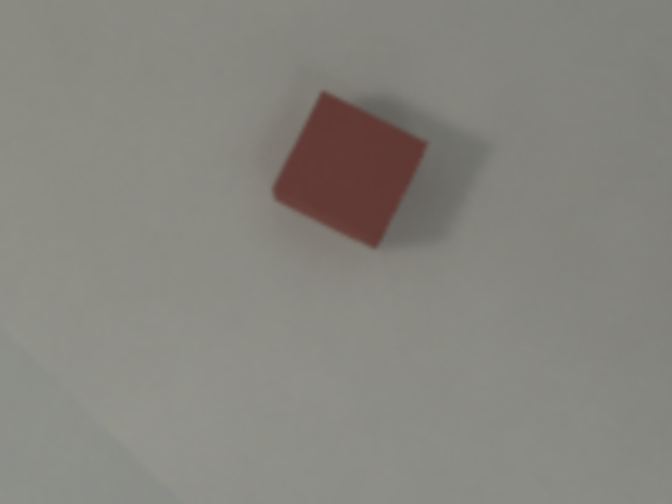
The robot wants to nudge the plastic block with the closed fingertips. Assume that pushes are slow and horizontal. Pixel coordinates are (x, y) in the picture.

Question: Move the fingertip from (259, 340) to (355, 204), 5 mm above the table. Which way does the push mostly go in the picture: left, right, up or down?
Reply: up

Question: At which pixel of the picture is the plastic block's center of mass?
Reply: (349, 171)

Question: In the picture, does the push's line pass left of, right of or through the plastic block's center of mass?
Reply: Right of it

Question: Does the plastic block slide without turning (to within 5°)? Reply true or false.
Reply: false
